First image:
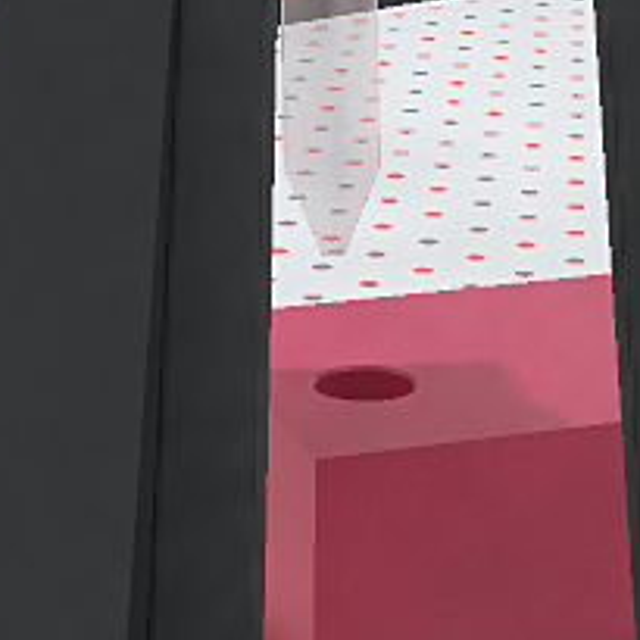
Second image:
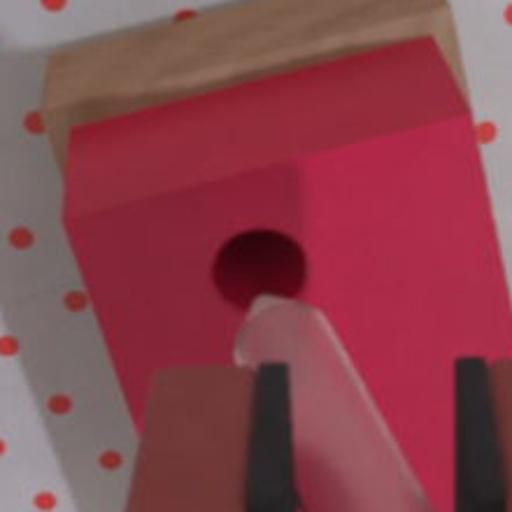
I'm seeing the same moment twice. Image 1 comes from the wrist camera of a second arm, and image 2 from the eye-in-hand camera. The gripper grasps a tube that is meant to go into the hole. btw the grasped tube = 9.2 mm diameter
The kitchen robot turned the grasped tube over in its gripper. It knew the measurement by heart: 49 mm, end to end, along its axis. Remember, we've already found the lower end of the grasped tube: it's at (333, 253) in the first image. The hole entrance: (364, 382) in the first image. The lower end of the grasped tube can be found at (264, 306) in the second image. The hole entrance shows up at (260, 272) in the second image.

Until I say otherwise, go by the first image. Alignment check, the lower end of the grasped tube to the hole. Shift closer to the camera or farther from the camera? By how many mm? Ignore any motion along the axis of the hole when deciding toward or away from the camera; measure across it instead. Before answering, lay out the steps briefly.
The first image: leading end at (333, 253), hole at (364, 382)
The second image: leading end at (264, 306), hole at (260, 272)
Let g be the gap along the axis, d the offset away from the first image's camera, and s the offset to the right in the first image
s ≈ -3.1 mm
In the first image it looks 12.3 mm out along the axis: 0.94 g + 0.33 d = 12.3
In the second image it looks -0.1 mm across the axis (right is positive): 0.97 d - 0.24 s = -0.1
Solving: g = 13.4 mm, d = -0.9 mm
So: Farther, 0.9 mm
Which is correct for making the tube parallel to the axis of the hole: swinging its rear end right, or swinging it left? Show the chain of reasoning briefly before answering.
Leading end at (333, 253)
20 mm back along its center line: (330, 44)
If it were straight, that would be at (335, 49)
The difference has a component of 5.6 px left
At about 10.6 px/mm, that's 5.6 / 10.6 = 0.5 mm
Its rear end leans asin(0.5 / 20) = 1° that way, so its leading end points right
So: Right
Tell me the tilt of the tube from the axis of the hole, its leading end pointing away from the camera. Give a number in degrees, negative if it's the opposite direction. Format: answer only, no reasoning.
-9
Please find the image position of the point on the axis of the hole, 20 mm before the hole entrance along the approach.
(367, 184)
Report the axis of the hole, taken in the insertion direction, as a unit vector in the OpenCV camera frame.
[-0.01, 0.97, 0.26]
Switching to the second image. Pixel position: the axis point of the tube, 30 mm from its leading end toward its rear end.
(347, 475)
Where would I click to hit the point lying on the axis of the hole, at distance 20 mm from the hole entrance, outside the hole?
(274, 369)
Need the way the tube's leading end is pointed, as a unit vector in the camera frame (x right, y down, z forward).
[-0.27, -0.45, 0.85]
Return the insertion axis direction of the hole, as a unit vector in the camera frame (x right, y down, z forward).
[-0.12, -0.46, 0.88]
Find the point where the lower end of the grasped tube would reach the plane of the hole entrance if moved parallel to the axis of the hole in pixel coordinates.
(255, 245)
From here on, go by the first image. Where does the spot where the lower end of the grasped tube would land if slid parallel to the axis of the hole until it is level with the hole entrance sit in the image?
(332, 385)
